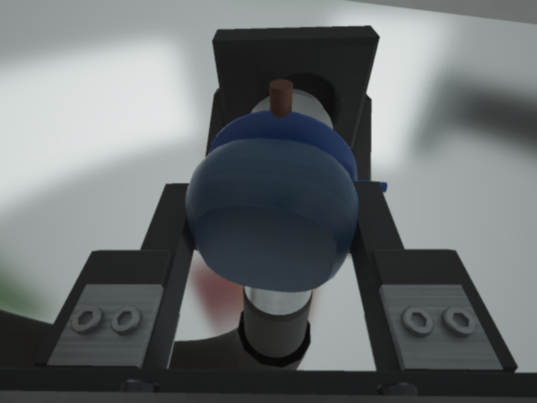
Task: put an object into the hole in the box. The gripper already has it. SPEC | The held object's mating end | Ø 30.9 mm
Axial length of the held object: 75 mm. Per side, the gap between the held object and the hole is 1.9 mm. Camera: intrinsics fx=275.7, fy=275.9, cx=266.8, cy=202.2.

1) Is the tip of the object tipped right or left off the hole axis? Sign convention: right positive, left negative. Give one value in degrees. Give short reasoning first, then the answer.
Tip at x=292, y=116
50 mm back along its center line: x=277, y=192
If it were straight, that would be at x=299, y=194
The difference has a component of 22.5 px left
At about 3.01 px/mm, that's 22.5 / 3.01 = 7.5 mm
Its rear end leans asin(7.5 / 50) = 9° that way, so its tip points right
So: +9

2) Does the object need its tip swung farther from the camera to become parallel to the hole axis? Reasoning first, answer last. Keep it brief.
If it were straight, the object would be seen about 30° from end-on
It's seen about 29° from end-on
Its rear end leans 30 - 29 = 1° closer to the camera, so its tip points farther from the camera
So: No

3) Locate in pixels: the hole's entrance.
x=300, y=112

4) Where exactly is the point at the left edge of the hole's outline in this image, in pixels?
x=264, y=117

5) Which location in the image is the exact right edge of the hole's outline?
x=338, y=105

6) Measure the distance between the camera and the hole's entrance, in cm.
13.6 cm

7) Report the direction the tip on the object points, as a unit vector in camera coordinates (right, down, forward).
[0.17, -0.72, 0.68]

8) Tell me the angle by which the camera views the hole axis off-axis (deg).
29 degrees

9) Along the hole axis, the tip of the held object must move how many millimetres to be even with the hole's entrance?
3.9 mm

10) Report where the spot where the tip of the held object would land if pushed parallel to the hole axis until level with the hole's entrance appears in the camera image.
x=292, y=112
